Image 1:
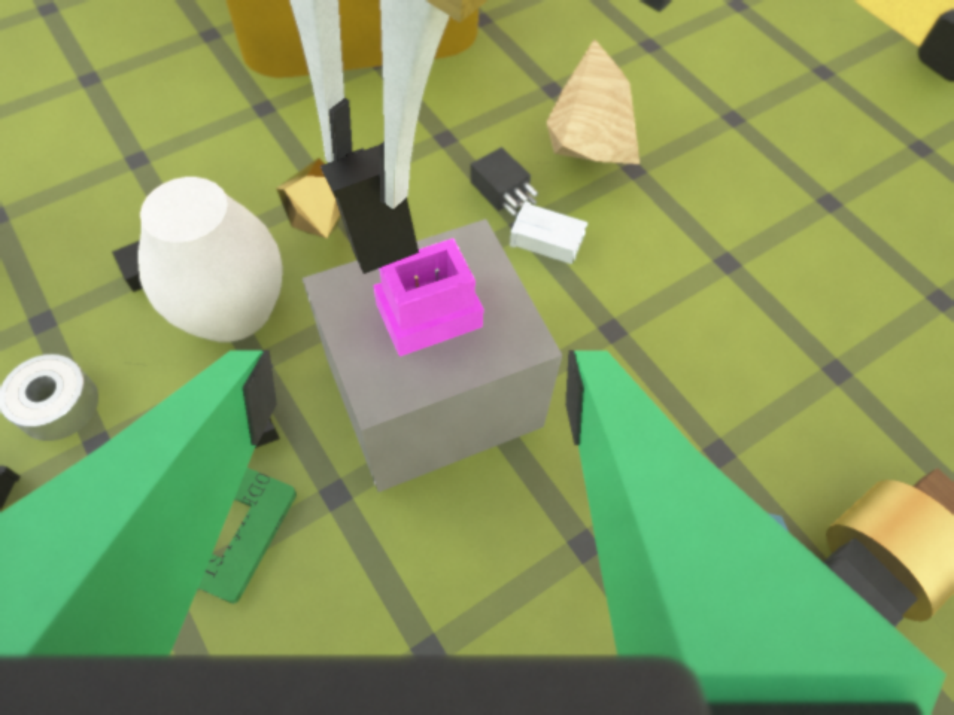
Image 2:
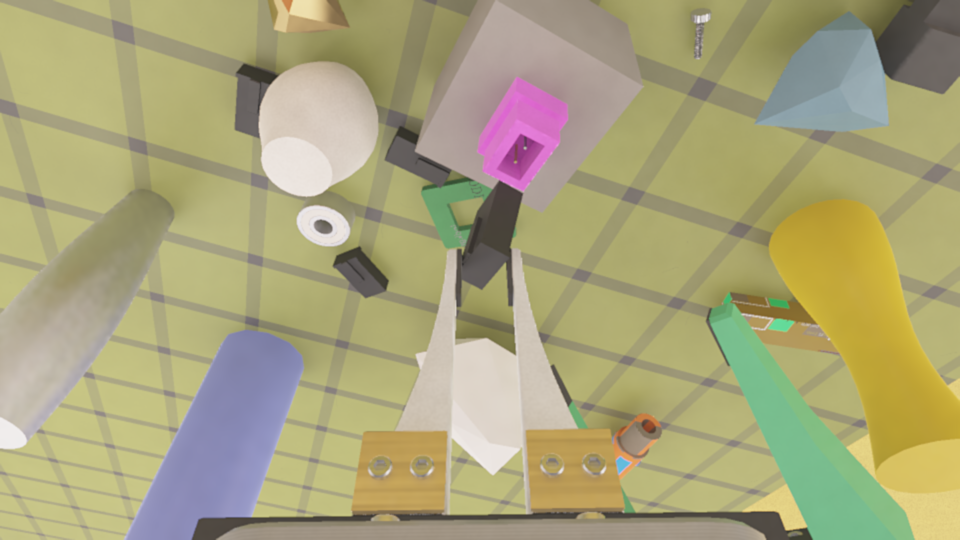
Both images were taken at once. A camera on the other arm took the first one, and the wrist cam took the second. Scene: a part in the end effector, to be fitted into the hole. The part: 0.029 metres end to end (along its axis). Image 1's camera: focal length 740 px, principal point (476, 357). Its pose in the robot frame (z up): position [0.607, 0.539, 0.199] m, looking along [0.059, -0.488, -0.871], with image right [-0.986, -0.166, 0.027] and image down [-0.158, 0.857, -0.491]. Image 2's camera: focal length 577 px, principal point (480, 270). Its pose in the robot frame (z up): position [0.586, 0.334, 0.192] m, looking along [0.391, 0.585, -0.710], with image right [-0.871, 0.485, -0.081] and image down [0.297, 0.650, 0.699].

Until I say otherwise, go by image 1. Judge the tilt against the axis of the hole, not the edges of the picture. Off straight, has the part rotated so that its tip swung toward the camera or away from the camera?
Toward the camera

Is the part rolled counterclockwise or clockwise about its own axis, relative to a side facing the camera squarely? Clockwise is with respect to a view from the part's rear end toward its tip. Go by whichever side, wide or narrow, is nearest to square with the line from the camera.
counterclockwise

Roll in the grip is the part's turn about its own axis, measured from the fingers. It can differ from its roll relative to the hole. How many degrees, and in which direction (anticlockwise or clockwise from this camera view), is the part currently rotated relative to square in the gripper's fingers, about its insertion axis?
28.2°, clockwise

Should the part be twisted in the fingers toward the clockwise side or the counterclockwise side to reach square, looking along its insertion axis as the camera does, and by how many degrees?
the counterclockwise side, 28.2 degrees

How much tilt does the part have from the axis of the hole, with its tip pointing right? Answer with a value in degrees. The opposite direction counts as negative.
5.7

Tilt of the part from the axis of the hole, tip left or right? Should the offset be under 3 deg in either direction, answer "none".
right

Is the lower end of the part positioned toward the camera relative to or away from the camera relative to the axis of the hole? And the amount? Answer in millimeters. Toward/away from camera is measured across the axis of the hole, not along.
toward, 2.1 mm

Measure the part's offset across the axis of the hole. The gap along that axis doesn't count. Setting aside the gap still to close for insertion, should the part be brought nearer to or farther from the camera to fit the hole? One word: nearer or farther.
farther
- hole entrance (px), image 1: (426, 270)
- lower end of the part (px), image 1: (386, 252)
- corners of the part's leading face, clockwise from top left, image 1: (352, 252), (407, 231), (419, 253), (363, 275)
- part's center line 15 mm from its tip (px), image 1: (374, 211)
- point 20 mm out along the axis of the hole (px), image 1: (423, 222)
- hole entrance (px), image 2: (520, 157)
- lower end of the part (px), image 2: (499, 201)
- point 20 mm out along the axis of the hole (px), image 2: (517, 196)
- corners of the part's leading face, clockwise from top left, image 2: (499, 179), (523, 192), (500, 222), (477, 210)
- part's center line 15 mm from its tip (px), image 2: (490, 233)
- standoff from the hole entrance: 11.7 mm
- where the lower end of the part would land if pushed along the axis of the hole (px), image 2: (501, 179)
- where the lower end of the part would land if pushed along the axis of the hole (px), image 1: (389, 279)

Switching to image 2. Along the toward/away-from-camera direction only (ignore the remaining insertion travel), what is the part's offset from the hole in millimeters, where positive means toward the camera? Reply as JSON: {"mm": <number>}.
{"mm": -8.8}
